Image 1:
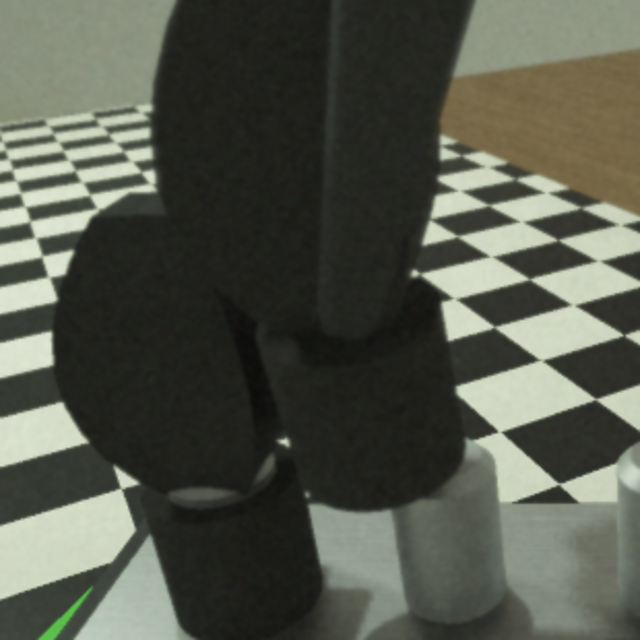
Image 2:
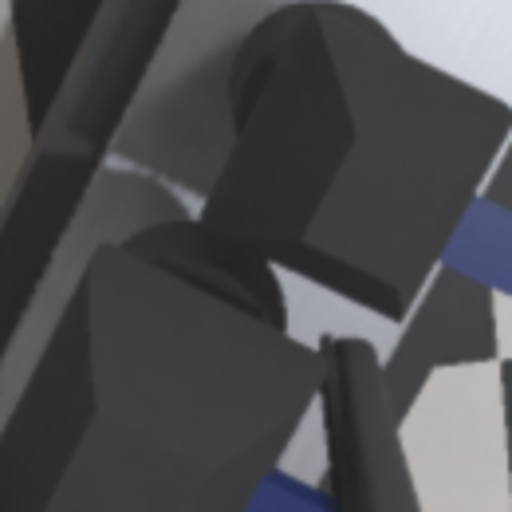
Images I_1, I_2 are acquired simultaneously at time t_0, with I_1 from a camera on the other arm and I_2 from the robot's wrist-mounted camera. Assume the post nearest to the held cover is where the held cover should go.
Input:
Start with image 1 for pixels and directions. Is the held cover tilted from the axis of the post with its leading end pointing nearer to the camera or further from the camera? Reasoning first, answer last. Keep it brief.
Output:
If it were straight, the held cover would be seen about 59° from end-on
It's seen about 53° from end-on
Its rear end leans 59 - 53 = 6° nearer to the camera, so its leading end points further from the camera
So: further
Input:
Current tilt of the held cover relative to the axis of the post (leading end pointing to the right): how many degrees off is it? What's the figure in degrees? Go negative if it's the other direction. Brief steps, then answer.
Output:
Leading end at (383, 457)
50 mm back along its center line: (300, 108)
If it were straight, that would be at (327, 93)
The difference has a component of 26.4 px to the left
At about 8.92 px/mm, that's 26.4 / 8.92 = 3.0 mm
Its rear end leans asin(3.0 / 50) = 3° that way, so its leading end points to the right
So: 3
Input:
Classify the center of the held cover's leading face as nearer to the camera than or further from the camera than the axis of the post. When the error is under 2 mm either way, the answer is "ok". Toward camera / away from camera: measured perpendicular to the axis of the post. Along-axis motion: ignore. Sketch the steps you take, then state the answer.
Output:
Image 1: leading end at (383, 457), post at (439, 456)
Image 2: leading end at (187, 317), post at (205, 375)
Let g be the gap along the axis, d the offset away from image 1's camera, and s the offset to the right in image 1
s ≈ -8.0 mm
In image 1 it looks 0.9 mm out along the axis: 0.85 g + 0.52 d + 0.02 s = 0.9
In image 2 it looks -1.6 mm across the axis (right is positive): 0.96 d - 0.27 s = -1.6
Solving: g = 3.6 mm, d = -3.9 mm
So: nearer
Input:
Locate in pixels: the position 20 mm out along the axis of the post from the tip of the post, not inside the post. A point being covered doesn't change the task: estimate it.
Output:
(424, 333)
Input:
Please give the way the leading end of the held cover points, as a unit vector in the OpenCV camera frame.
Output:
[0.09, 0.82, 0.57]
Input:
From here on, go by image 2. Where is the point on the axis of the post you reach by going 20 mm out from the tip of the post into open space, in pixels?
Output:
(209, 435)
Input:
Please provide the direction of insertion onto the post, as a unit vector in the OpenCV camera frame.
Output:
[0.01, -0.28, 0.96]
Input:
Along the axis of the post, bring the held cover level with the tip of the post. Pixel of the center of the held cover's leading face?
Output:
(187, 308)
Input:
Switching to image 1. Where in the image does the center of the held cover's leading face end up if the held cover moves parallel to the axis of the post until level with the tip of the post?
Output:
(386, 478)
